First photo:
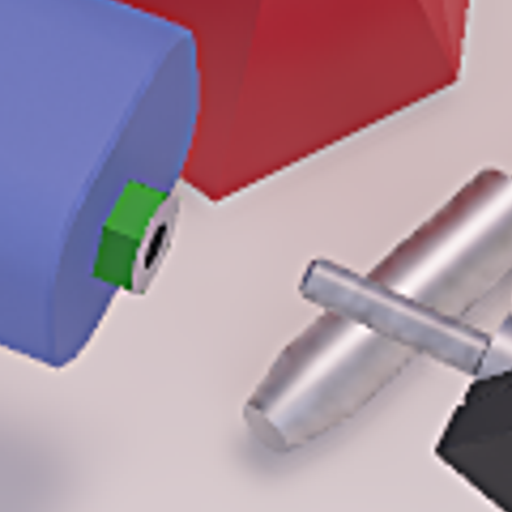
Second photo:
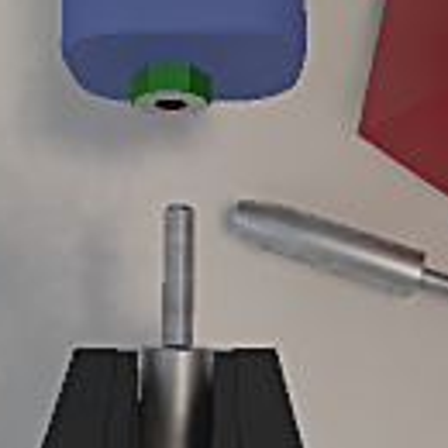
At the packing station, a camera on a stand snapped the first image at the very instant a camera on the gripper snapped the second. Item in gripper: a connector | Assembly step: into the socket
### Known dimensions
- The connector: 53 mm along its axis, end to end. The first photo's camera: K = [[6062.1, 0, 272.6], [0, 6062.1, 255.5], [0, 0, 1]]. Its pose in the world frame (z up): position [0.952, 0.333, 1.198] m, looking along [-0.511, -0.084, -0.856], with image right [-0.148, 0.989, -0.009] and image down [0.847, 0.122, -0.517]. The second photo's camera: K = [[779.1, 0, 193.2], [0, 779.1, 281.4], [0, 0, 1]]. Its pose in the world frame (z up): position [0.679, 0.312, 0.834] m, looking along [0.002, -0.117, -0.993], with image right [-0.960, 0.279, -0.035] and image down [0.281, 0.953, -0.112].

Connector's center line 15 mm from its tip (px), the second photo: [177, 324]
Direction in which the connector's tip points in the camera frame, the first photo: [-0.90, -0.42, 0.15]
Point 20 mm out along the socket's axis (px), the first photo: [358, 325]
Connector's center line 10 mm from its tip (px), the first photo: [407, 321]
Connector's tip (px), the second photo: [179, 206]
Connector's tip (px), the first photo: [306, 274]
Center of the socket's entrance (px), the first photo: [155, 244]
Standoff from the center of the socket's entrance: 14.3 mm
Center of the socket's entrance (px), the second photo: [170, 104]
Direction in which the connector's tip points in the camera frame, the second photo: [0.02, -1.00, 0.02]
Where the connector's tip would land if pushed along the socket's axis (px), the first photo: [161, 217]
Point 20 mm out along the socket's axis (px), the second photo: [169, 253]
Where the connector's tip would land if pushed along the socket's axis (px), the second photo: [180, 97]
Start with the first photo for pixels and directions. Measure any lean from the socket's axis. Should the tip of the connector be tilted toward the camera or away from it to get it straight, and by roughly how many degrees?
Away from the camera, 4°
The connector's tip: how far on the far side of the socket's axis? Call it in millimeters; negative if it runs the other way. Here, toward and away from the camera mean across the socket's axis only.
-1.6
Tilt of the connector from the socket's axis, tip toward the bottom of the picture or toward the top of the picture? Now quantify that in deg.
Up, 3 degrees
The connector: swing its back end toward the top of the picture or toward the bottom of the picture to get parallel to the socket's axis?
Up
